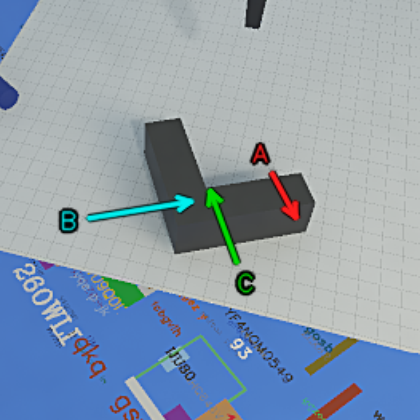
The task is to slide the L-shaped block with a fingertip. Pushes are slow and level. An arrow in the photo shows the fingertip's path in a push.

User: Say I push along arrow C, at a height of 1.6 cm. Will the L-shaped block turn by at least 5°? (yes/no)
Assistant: no
